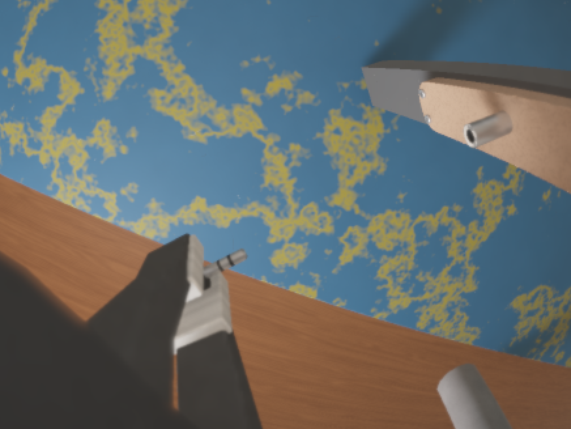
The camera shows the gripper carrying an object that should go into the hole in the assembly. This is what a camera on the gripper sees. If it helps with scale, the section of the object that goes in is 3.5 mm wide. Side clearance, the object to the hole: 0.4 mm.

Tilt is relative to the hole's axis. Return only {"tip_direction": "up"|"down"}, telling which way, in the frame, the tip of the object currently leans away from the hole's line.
{"tip_direction": "up"}
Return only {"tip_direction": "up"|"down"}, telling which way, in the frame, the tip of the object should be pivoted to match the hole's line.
{"tip_direction": "down"}
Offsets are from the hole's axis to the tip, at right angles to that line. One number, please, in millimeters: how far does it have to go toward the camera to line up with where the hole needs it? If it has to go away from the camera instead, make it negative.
+4.6 mm
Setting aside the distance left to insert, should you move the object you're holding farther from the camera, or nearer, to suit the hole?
Nearer
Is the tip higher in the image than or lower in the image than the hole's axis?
Lower
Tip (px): (245, 252)
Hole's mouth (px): (470, 136)
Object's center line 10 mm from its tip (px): (215, 268)
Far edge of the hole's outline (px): (467, 137)
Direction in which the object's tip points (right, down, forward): [0.86, -0.48, -0.17]
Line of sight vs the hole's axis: 58°
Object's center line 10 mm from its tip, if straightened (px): (213, 262)
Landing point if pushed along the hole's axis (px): (474, 169)
